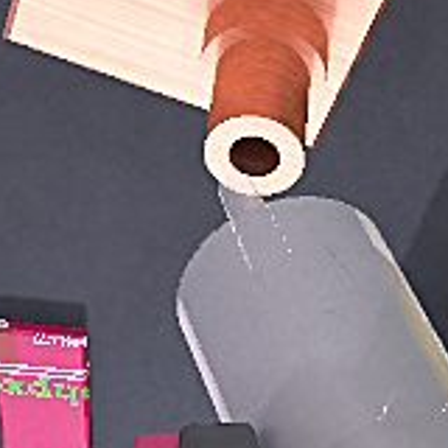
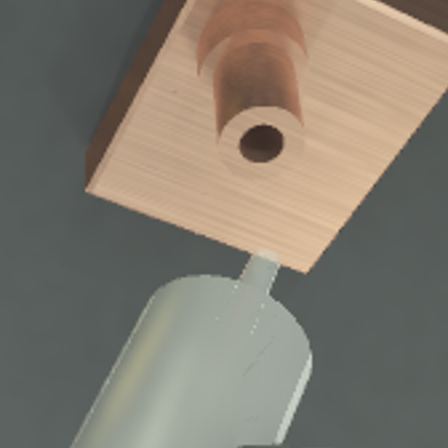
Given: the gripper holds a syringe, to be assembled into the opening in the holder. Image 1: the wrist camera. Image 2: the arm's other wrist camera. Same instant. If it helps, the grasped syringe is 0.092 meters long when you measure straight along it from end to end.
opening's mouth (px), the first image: (254, 156)
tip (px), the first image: (235, 187)
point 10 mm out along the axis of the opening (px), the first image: (248, 214)
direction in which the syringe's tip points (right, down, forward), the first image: [-0.38, -0.73, 0.57]
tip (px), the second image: (265, 260)
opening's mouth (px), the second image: (261, 144)
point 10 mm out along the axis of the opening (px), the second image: (267, 191)
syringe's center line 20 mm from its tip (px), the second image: (217, 362)
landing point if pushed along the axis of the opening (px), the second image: (258, 191)
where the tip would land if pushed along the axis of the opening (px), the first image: (245, 102)
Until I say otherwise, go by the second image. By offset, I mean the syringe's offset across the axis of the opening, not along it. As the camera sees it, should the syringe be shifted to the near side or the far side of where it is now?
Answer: the near side
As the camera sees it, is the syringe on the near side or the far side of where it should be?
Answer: the far side
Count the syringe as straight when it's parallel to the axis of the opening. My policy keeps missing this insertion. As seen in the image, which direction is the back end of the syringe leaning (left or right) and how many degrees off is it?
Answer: Left, 22 degrees
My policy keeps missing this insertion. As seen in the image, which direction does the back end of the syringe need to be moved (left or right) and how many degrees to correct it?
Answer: Right, 22 degrees
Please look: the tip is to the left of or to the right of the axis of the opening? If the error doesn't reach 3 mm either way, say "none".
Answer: none
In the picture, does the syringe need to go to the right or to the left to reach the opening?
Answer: It needs to go to the right.
